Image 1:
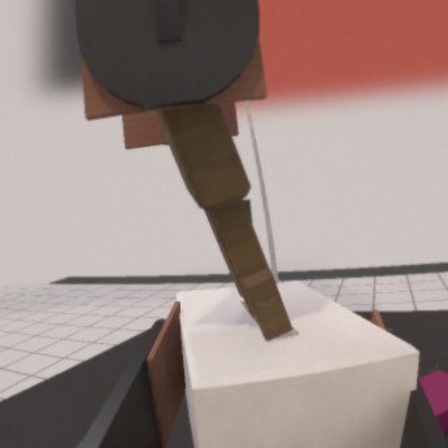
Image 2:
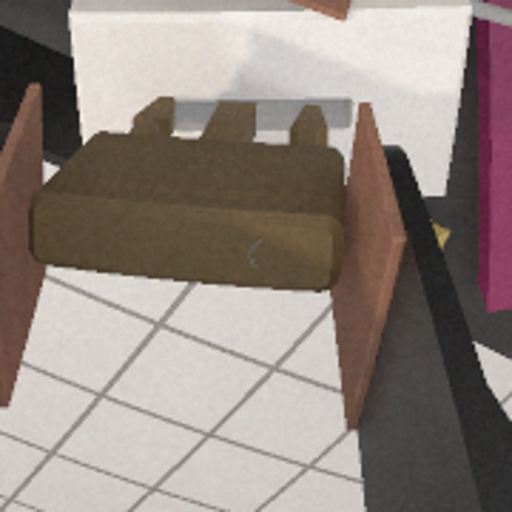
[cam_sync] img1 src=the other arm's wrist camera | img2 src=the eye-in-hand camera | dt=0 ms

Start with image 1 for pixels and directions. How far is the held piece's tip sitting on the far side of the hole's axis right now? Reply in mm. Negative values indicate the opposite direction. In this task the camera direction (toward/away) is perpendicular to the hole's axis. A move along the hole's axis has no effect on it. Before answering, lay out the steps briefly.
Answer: Image 1: tip at [262, 309], hole at [266, 315]
Image 2: tip at [238, 117], hole at [261, 115]
Let g be the gap along the axis, d the offset away from image 1's camera, and s the offset to the right in image 1
s ≈ -0.6 mm
In image 1 it looks 1.3 mm out along the axis: 0.96 g + 0.28 d = 1.3
In image 2 it looks -3.3 mm across the axis (right is positive): 0.96 d - 0.29 s = -3.3
Solving: g = 2.4 mm, d = -3.6 mm
Answer: -3.6
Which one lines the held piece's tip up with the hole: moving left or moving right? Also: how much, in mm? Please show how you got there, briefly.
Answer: Tip at [262, 309], hole at [266, 315]
Gap along the axis ≈ 2.4 mm
Pushed straight in, it lands at [263, 321]
Its miss has a component of 3.2 px left
Scale that way ≈ 5.21 px/mm
Offset = 3.2 / 5.21 = 0.6 mm
Answer: 0.6 mm right
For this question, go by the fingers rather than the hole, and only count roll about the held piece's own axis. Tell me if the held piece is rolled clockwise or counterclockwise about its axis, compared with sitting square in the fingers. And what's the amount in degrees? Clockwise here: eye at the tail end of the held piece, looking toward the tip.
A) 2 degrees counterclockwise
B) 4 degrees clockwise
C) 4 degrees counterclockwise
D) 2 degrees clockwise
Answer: A
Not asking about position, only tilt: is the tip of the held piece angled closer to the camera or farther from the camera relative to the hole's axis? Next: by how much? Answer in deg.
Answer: 12 degrees farther
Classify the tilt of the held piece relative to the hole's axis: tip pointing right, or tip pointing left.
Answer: Right
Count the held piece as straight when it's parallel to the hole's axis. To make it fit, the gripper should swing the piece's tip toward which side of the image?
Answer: Left
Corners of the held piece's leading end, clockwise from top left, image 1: [238, 293], [259, 284], [293, 329], [266, 342]
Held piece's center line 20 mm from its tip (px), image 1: [222, 211]
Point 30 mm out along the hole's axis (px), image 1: [259, 161]
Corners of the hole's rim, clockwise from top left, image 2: [168, 100], [354, 97], [351, 128], [170, 131]
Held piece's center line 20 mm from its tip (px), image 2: [218, 160]
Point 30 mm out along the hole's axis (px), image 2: [268, 262]
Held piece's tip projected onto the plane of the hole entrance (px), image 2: [238, 107]
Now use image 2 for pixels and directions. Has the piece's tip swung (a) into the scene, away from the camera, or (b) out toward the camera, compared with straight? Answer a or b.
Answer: a
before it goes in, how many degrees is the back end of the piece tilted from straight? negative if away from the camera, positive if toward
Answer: +21°
